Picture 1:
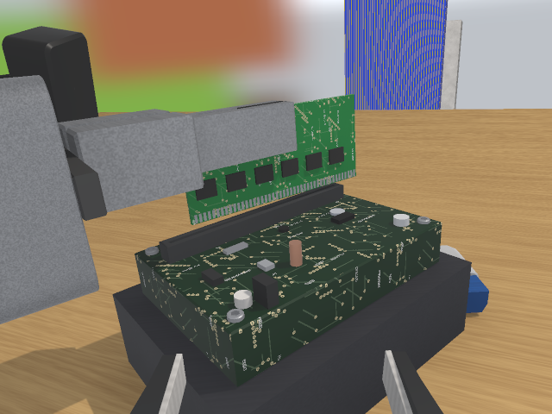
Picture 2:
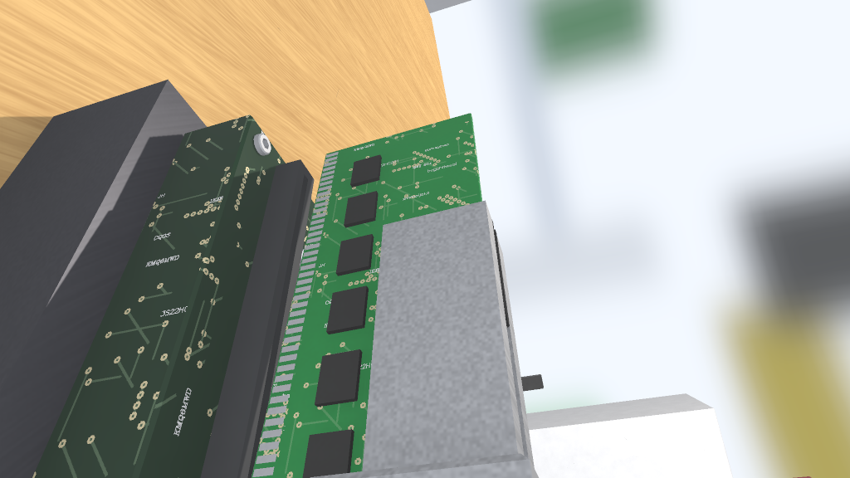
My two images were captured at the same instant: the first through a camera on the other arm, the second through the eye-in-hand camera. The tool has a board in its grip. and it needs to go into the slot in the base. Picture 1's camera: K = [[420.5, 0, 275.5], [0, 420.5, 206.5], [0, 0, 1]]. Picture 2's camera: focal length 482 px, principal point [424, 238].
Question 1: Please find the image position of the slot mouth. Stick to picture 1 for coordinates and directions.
[263, 209]

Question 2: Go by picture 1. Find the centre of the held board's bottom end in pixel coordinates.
[282, 197]

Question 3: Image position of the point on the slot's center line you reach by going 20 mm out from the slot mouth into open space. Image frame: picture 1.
[259, 166]

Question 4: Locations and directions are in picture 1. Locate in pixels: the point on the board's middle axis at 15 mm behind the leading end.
[280, 166]

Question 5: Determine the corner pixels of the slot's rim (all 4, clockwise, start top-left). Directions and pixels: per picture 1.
[172, 240], [330, 185], [333, 186], [175, 241]

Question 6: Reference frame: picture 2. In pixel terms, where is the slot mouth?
[276, 338]

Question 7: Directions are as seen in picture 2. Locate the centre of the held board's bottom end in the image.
[297, 287]

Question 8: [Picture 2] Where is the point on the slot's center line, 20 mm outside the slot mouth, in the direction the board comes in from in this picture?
[370, 321]

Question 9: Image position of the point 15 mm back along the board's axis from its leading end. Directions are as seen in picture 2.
[361, 273]

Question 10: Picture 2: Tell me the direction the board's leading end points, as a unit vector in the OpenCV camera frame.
[-0.95, 0.22, 0.23]

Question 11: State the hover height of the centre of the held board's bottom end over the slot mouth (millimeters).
3 mm

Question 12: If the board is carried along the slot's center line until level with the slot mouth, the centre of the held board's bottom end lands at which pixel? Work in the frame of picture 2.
[286, 289]

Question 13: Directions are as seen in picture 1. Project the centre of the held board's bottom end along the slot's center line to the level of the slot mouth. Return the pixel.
[283, 202]

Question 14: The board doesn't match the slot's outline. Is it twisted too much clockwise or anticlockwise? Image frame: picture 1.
clockwise

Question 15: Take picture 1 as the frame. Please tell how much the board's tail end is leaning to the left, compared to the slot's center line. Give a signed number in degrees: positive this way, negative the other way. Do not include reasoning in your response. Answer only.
1

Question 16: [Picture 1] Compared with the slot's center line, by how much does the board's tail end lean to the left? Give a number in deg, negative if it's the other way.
1

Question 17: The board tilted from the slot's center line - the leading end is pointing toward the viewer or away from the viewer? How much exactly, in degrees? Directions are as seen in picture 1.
toward, 1°

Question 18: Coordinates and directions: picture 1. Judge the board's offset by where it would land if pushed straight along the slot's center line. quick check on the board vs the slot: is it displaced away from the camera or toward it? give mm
away from the camera, 7 mm

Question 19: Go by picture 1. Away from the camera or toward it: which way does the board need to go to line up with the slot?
toward
